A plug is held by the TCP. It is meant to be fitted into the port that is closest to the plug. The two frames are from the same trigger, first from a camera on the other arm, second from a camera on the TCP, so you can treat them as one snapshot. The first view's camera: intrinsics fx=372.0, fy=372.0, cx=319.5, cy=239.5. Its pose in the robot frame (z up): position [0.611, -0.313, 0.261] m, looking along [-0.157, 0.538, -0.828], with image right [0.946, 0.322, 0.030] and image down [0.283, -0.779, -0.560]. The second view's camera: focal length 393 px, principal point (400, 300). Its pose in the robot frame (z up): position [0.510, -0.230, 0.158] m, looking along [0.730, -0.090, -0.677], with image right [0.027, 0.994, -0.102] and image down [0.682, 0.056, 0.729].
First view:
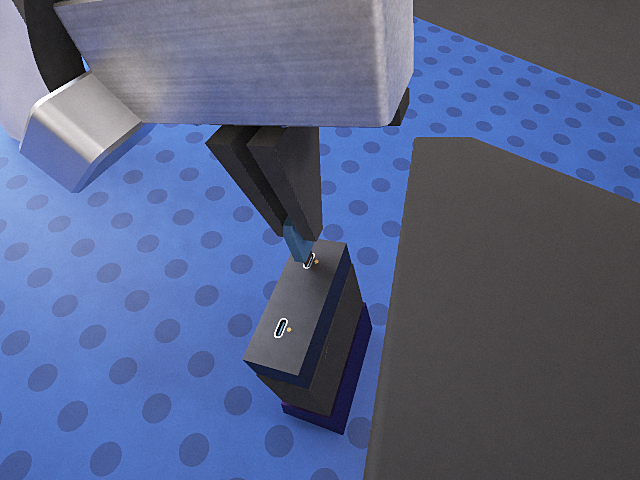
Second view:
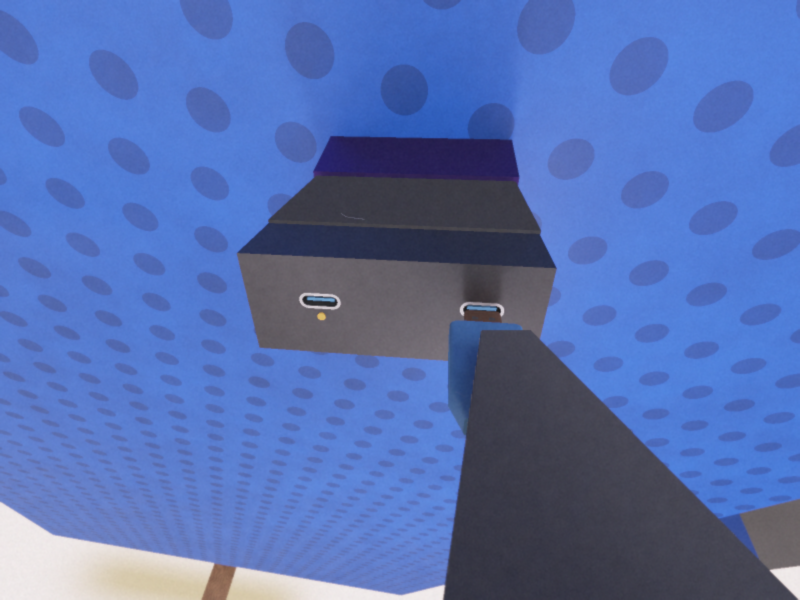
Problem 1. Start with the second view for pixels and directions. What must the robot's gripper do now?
It's lined up and straight, so slide it straight in.
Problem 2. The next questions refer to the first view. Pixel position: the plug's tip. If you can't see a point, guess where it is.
(308, 258)
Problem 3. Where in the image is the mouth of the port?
(309, 260)
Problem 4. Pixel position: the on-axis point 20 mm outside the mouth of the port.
(299, 236)
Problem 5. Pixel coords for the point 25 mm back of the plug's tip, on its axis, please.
(295, 227)
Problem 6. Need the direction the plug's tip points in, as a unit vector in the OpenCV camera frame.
[0.21, 0.61, 0.76]
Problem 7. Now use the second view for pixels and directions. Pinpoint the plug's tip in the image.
(482, 314)
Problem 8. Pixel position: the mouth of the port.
(481, 310)
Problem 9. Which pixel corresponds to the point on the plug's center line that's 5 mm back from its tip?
(483, 327)
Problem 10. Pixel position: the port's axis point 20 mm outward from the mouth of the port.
(489, 369)
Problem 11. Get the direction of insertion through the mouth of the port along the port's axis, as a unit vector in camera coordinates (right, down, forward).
[0.11, -0.53, 0.84]
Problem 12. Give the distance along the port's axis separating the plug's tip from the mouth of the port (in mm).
1.7 mm
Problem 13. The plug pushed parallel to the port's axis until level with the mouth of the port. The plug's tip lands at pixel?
(481, 310)
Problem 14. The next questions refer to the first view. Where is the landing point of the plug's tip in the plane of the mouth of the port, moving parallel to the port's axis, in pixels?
(309, 260)
